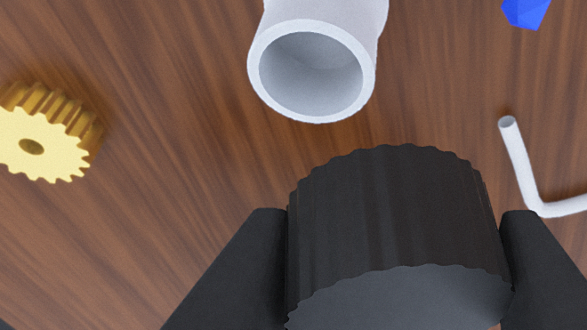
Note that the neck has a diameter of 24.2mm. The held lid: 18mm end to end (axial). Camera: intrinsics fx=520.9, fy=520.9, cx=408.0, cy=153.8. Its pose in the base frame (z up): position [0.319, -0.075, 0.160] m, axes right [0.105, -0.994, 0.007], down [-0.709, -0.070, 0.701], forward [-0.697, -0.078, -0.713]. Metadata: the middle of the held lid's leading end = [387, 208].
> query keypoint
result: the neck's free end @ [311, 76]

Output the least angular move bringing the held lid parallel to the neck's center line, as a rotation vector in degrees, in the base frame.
[-8, 6, 0]

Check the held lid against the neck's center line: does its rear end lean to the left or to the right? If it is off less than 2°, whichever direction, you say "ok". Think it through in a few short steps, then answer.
Leading end at [387, 208]
10 mm back along its center line: [395, 265]
If it were straight, that would be at [386, 261]
The difference has a component of 9.9 px to the right
At about 6.83 px/mm, that's 9.9 / 6.83 = 1.4 mm
Its rear end leans asin(1.4 / 10) = 8° that way, so its leading end points to the left
Answer: right

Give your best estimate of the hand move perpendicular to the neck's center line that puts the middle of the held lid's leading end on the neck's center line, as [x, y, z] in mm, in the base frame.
[3.0, 15.5, 0.0]

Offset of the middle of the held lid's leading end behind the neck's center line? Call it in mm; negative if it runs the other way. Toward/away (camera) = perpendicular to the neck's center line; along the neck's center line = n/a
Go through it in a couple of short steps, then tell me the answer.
Leading end at [387, 208], neck at [311, 76]
Gap along the axis ≈ 28.7 mm
Pushed straight on, it lands at [391, 95]
Its miss has a component of 8.3 px away from the viewer
Scale that way ≈ 4.11 px/mm
Offset = 8.3 / 4.11 = 2.0 mm
Answer: 2.0

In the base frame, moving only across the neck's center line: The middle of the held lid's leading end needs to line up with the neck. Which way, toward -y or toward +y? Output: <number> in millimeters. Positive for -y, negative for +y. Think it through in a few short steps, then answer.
Move to the right ≈ -15.7 mm, along [-0.06, -1.00, 0.00]
Move away from the viewer ≈ -2.0 mm, along [-1.00, 0.06, 0.00]
y: -15.7 × -1.0 + -2.0 × 0.06 = 15.6 mm
Answer: -15.6

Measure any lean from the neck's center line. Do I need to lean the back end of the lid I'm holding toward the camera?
Yes.

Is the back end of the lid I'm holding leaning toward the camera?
No.
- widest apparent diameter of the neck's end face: 124 px
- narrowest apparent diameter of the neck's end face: 97 px
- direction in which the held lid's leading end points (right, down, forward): [-0.13, -0.77, 0.62]
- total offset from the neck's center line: 15.8 mm
